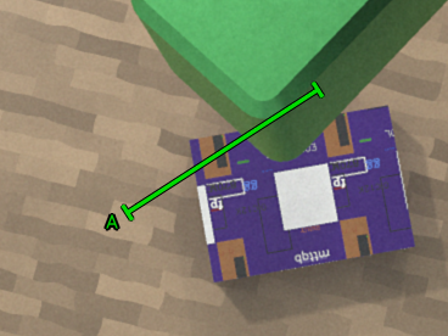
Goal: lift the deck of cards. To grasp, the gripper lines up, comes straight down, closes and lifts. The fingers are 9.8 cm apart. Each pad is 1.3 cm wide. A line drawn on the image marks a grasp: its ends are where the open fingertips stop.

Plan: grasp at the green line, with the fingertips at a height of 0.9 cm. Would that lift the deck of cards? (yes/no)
no
